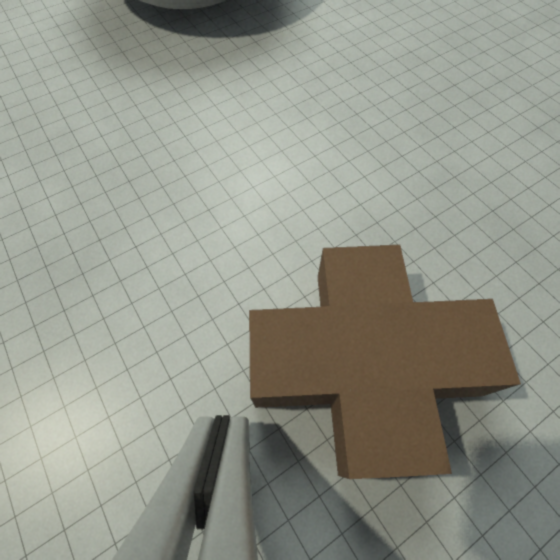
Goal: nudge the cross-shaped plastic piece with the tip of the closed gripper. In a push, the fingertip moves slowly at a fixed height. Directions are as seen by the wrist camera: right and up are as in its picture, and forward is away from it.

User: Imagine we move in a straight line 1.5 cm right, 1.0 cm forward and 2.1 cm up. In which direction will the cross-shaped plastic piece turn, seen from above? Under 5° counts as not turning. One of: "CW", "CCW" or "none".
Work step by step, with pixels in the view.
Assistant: The push goes from [223, 430] to [274, 353].
In the view, it goes mostly up.
The center of mass is at [370, 354].
The push's line passes left of the center of mass.
Pushing up, left of the center of mass, turns it clockwise.
Answer: CW
